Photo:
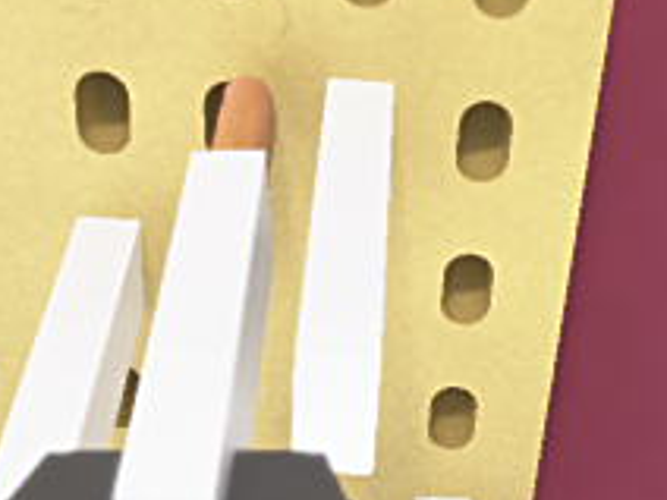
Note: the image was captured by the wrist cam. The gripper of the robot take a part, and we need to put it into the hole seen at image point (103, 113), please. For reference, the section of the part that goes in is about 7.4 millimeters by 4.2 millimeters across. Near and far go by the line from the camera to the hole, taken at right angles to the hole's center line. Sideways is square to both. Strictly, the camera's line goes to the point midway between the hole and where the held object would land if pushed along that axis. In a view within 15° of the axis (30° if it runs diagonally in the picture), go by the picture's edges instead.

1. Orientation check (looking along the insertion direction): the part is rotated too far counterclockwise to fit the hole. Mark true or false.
True
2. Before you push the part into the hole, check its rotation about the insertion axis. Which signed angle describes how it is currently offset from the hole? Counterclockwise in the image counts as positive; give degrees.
+5°
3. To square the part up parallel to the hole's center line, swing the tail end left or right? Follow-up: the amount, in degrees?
left, 1 degree
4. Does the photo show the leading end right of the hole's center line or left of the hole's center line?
right
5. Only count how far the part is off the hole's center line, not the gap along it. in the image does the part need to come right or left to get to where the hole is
left
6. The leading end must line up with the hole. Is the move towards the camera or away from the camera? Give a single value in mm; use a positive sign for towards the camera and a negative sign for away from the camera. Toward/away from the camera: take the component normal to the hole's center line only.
-5.0
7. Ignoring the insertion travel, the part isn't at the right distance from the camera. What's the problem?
It's too close to the camera.
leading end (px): [250, 114]
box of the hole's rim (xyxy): [74, 70, 131, 154]
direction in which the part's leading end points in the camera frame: [-0.01, -0.65, 0.76]
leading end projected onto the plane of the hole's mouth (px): [251, 107]
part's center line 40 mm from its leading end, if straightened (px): [194, 393]
